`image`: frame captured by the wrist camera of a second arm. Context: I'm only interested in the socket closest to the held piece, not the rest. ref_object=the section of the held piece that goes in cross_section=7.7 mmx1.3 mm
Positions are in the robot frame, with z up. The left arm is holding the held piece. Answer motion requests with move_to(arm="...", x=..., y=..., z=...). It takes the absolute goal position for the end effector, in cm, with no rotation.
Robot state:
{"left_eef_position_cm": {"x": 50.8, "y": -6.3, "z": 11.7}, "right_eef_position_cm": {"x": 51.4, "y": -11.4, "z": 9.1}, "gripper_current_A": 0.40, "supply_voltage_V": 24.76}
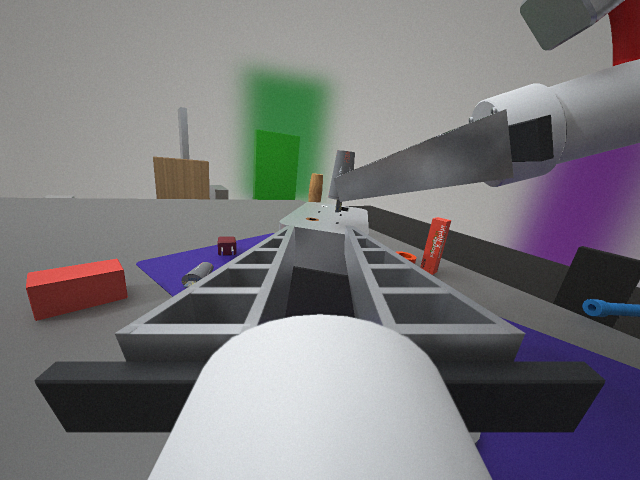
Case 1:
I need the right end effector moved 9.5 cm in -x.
move_to(arm="right", x=41.9, y=-11.4, z=9.1)
